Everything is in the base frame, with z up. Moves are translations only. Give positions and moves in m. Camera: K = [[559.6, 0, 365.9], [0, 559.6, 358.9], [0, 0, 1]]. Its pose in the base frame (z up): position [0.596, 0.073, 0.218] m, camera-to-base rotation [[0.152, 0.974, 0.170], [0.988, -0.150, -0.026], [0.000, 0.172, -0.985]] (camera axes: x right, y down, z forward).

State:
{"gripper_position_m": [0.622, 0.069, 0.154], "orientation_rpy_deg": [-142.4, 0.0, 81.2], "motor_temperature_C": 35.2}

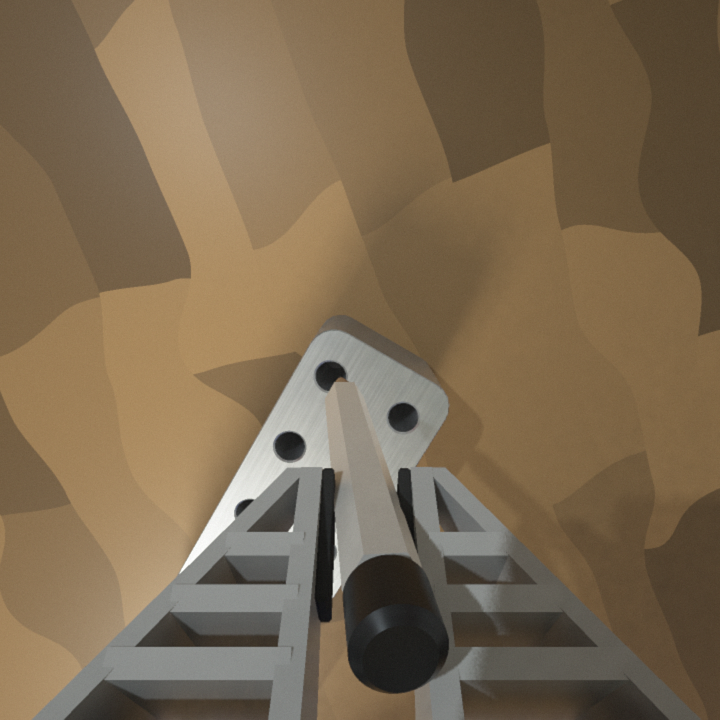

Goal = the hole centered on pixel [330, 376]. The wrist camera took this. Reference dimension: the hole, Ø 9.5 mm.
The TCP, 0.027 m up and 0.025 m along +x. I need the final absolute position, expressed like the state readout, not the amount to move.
[0.647, 0.069, 0.181]
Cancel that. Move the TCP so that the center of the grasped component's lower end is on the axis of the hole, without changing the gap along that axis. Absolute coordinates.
[0.631, 0.062, 0.154]
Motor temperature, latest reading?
35.2 C
